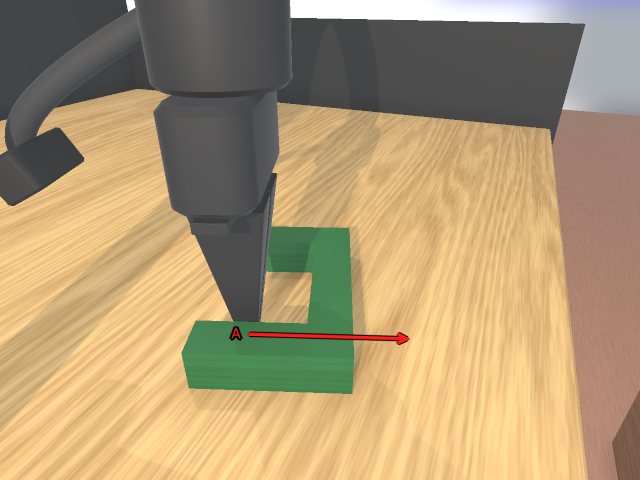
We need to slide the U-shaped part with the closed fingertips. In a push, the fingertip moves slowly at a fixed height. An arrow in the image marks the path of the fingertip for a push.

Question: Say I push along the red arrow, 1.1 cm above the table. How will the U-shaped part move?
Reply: It slides, and turns counterclockwise by about 35° (seen from above).

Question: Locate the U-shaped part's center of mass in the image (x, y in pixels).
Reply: [299, 293]
